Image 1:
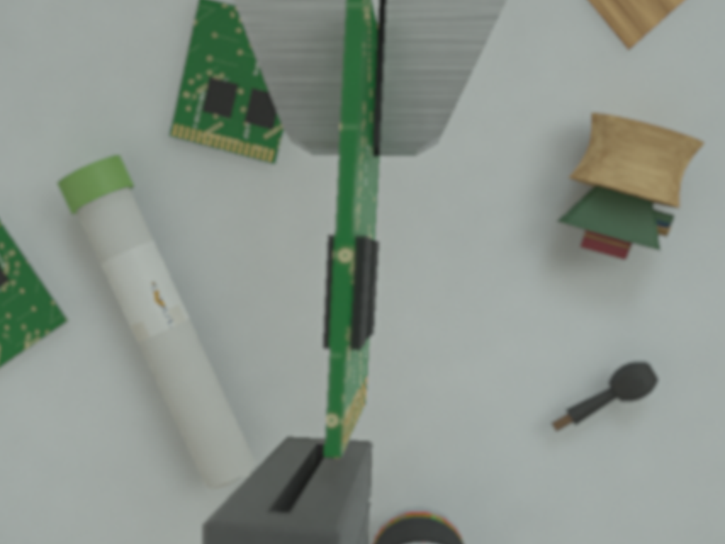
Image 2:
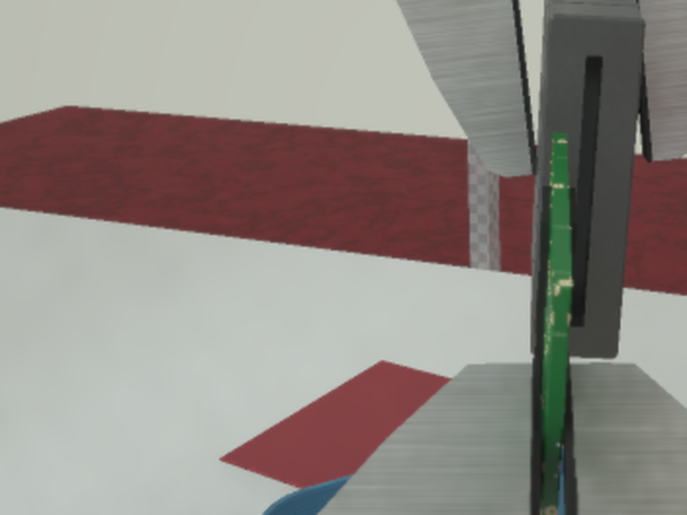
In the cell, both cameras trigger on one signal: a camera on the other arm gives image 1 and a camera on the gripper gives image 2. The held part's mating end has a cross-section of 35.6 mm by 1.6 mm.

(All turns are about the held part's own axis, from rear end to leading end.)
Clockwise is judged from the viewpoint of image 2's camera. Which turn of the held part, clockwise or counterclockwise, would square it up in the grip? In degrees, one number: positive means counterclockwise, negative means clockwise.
+3
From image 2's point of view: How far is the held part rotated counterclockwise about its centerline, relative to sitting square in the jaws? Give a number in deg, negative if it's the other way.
-3
